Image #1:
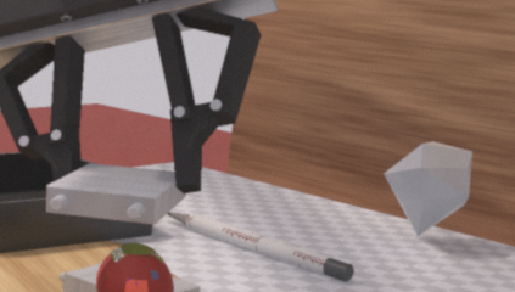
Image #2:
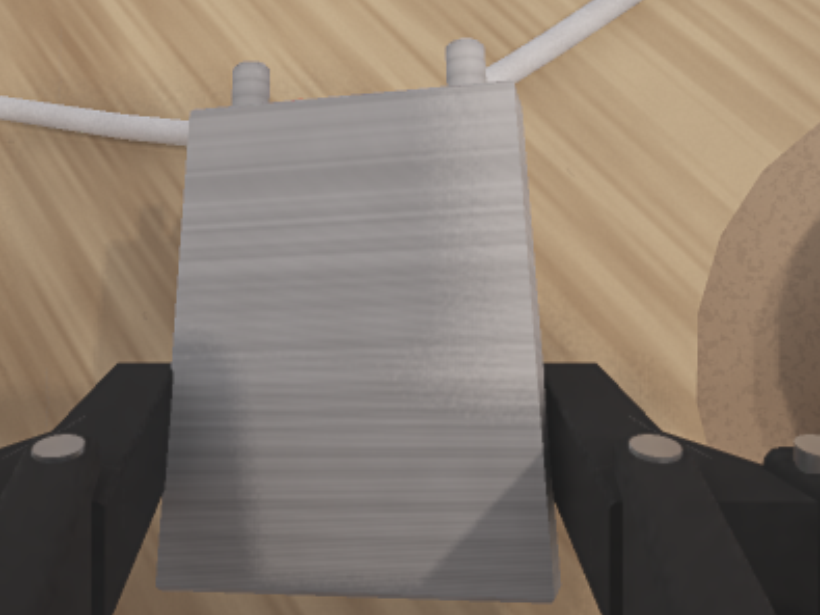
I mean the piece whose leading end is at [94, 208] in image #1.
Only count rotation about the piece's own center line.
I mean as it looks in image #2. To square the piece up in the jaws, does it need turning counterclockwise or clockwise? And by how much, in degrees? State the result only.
clockwise, 15°
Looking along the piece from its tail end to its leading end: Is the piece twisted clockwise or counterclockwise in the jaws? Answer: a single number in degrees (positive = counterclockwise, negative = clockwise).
15
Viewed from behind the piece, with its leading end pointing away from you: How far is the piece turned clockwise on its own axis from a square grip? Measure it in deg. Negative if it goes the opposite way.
-15
